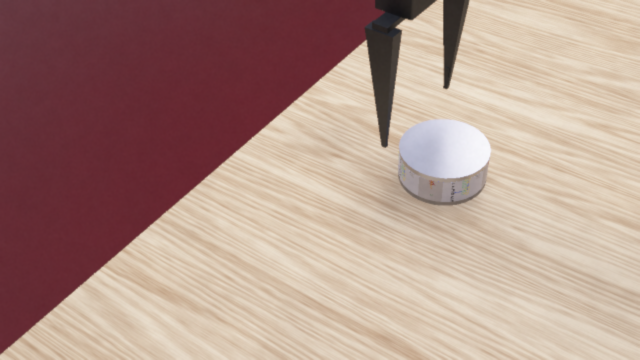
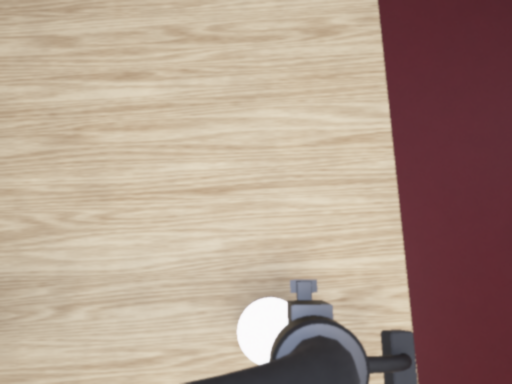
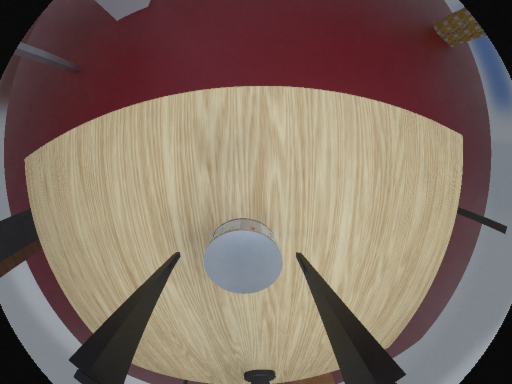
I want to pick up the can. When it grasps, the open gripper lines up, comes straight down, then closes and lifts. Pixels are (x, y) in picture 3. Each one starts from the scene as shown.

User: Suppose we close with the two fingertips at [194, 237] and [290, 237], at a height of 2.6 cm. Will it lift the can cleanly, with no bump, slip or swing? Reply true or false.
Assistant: false

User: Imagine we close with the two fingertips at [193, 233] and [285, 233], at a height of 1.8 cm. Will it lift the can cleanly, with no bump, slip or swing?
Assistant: No.

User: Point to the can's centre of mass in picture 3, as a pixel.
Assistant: [243, 257]

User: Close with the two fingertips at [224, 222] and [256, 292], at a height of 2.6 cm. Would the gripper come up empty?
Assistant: No.

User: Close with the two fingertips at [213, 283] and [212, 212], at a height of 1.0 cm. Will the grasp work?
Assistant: No.

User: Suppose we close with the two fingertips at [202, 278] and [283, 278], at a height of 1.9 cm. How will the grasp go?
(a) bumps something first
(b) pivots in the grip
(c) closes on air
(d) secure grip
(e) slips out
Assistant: e
